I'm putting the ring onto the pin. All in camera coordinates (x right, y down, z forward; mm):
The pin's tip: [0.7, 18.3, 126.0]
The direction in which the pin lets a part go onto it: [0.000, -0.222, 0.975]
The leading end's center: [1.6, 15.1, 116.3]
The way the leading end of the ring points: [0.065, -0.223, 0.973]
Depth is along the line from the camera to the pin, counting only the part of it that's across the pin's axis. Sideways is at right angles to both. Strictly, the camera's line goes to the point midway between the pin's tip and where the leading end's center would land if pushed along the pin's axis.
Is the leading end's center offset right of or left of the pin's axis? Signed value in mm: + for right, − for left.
+1.0
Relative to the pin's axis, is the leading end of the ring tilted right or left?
right
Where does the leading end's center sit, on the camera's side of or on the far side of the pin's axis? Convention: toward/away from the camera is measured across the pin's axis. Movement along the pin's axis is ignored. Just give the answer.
camera's side
